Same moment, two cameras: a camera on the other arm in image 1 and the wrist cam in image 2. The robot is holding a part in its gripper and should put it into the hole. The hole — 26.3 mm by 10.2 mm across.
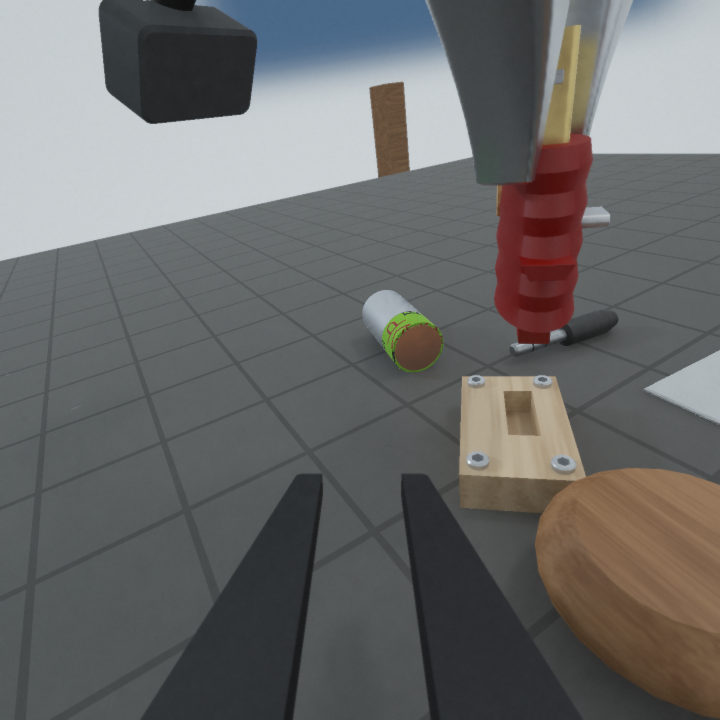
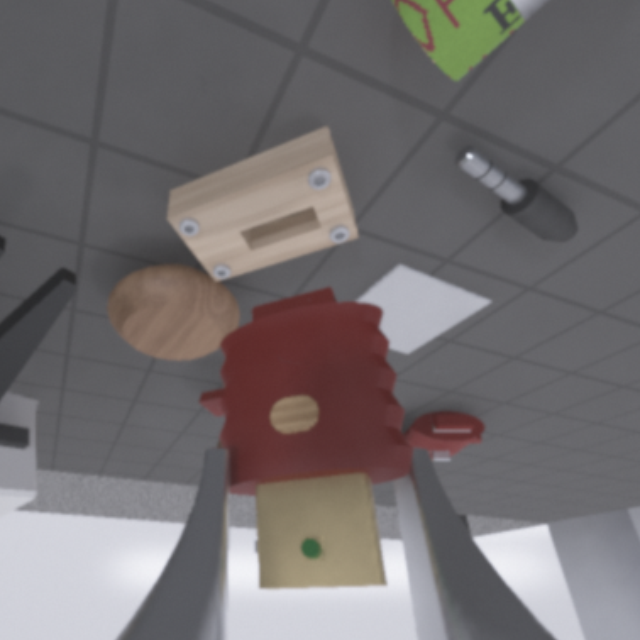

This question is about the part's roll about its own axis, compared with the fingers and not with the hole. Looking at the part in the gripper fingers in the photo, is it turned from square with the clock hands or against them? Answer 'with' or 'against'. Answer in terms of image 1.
against
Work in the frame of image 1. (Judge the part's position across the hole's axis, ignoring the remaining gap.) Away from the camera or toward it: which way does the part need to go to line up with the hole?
toward
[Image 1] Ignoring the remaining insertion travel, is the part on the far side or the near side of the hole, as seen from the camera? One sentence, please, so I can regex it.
It is on the far side.
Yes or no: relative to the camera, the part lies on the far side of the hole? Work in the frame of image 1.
Yes
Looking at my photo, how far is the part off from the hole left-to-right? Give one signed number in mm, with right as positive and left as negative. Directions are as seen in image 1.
+1 mm
